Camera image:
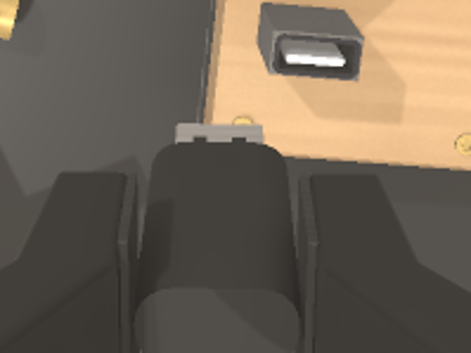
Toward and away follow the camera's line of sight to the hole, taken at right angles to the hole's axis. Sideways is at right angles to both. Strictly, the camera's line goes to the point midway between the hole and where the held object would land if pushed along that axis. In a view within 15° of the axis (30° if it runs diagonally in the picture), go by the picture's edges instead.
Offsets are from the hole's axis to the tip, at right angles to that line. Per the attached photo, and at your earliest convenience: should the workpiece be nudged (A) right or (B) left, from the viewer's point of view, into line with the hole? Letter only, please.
A
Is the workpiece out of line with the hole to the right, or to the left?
left
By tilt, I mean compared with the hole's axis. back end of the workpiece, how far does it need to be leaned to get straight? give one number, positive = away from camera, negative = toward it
-2°
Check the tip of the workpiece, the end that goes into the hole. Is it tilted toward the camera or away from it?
Toward the camera
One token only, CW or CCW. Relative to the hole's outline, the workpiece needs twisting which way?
CW
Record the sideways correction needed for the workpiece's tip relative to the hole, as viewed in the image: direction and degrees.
Left, 6°
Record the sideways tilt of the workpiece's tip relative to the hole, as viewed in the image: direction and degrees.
Right, 6°
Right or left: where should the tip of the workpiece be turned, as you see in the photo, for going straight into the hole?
left
